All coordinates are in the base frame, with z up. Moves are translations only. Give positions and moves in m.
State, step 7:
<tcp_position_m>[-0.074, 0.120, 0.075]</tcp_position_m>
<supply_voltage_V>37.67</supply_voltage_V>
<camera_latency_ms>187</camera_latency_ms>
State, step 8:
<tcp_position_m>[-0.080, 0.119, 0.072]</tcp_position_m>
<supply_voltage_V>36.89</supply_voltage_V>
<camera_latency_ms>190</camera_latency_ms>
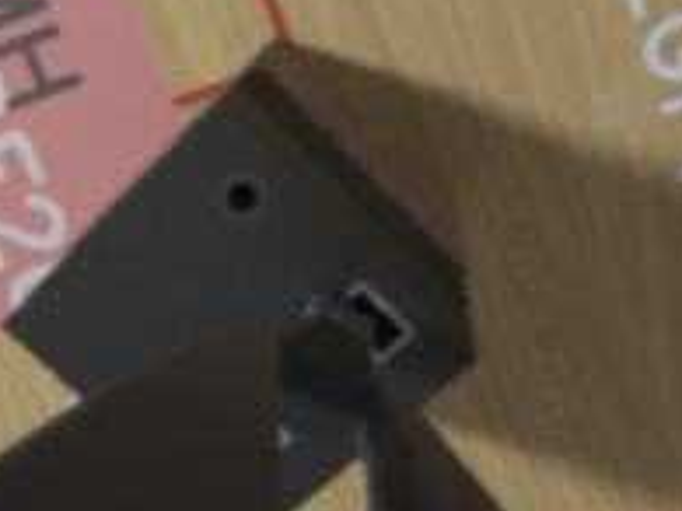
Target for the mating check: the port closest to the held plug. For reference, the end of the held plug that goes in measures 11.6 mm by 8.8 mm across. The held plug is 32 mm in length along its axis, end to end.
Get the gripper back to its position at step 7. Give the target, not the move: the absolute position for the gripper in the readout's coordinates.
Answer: [-0.074, 0.120, 0.075]
